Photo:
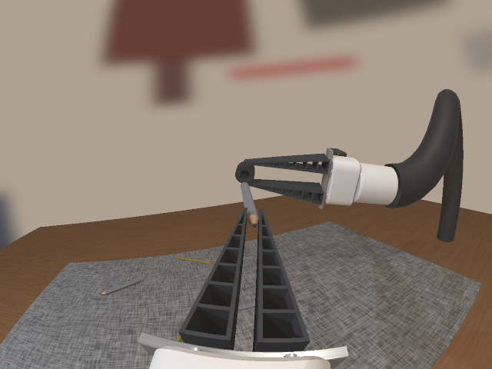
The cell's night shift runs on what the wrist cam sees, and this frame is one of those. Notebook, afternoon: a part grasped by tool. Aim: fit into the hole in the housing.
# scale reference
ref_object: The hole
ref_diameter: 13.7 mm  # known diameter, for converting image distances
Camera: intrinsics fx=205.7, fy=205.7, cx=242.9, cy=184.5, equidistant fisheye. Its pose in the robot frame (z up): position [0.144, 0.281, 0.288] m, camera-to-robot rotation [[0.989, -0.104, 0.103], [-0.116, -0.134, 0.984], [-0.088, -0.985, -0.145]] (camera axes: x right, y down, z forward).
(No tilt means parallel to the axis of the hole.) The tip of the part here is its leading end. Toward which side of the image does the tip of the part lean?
Left

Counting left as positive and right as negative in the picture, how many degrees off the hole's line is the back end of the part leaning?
-6°

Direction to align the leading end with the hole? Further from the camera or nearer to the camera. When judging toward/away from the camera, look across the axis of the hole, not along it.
nearer

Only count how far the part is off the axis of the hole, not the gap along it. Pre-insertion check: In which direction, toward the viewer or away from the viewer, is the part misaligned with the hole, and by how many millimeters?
Away from the viewer, 6.6 mm

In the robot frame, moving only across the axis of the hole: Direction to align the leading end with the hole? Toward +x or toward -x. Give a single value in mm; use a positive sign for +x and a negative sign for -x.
-0.9

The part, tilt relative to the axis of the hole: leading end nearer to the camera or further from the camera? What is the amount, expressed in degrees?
further, 9°

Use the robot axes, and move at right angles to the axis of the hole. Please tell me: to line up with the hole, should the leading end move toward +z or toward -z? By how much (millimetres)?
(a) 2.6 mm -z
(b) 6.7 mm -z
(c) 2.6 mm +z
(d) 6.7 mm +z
d

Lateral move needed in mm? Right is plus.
-2.3 mm

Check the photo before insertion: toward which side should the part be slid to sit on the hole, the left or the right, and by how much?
The left, 2.3 mm

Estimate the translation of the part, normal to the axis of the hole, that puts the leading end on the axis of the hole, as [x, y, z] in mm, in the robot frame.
[-0.9, -1.6, 6.7]

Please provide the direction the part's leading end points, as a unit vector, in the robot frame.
[0.06, 0.99, 0.13]

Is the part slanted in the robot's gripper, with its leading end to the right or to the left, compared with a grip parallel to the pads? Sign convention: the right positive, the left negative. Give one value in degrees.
-7

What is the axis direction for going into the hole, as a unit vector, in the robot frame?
[0.21, 0.95, 0.25]
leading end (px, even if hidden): (244, 185)
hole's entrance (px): (244, 174)
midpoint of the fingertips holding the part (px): (252, 216)
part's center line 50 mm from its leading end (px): (248, 198)
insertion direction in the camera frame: [0.07, -0.39, 0.92]
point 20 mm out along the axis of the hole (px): (243, 180)

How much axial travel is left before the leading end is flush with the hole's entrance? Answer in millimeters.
Hard to tell at this size: roughly 6 to 35 mm. A closer look would help.
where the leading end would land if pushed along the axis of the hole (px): (245, 179)
